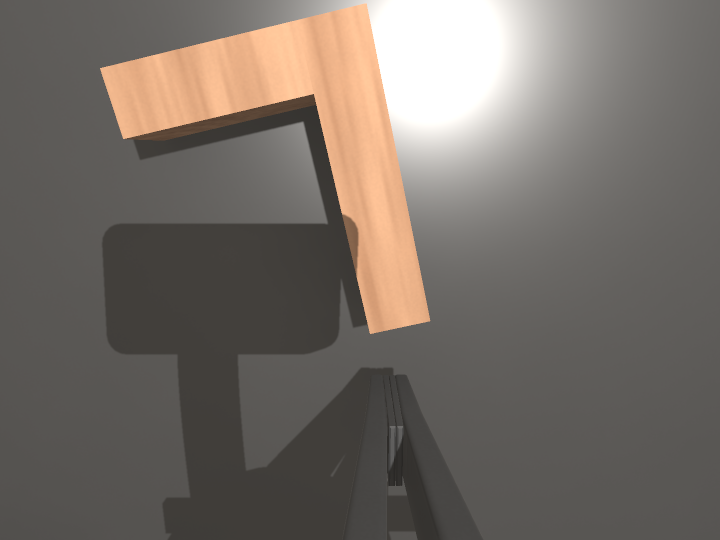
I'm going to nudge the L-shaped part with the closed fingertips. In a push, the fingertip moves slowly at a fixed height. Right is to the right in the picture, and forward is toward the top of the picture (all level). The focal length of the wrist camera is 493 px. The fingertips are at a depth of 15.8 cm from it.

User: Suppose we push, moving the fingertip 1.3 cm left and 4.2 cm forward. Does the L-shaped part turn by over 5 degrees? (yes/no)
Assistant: no

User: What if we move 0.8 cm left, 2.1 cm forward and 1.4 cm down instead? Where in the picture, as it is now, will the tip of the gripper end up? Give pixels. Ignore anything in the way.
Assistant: (364, 322)

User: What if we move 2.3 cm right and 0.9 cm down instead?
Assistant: (453, 386)
